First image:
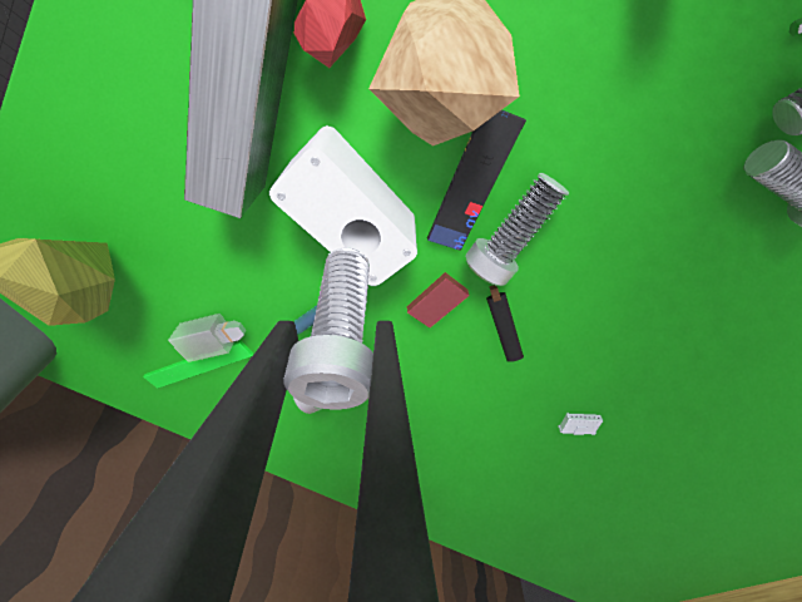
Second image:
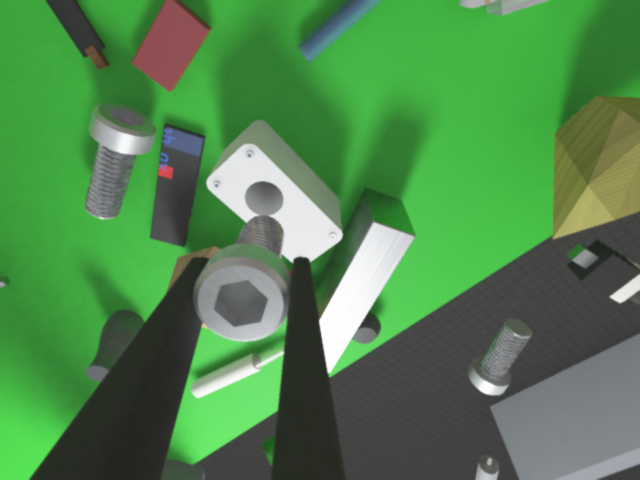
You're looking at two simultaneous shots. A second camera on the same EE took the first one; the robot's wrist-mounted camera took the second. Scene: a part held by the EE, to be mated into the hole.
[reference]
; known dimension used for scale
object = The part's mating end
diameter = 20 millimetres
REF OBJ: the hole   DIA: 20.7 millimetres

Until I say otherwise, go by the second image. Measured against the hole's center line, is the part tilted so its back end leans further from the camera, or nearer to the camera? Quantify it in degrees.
nearer, 12 degrees
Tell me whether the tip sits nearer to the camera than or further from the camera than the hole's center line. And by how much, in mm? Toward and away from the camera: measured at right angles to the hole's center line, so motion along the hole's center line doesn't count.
further, 2 mm
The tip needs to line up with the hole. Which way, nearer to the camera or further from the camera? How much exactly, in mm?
nearer, 2 mm
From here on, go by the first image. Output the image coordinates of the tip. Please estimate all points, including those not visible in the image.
[348, 262]
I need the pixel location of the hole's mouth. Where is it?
[361, 237]
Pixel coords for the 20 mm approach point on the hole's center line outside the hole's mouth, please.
[357, 258]
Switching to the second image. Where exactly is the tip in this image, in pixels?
[263, 234]
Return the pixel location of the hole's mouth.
[264, 199]
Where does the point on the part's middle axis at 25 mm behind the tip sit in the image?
[256, 255]
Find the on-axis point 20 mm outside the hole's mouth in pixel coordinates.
[259, 218]
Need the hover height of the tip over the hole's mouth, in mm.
29 mm
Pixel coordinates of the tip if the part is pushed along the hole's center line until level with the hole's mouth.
[270, 204]
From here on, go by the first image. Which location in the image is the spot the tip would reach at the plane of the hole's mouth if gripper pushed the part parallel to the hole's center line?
[354, 232]
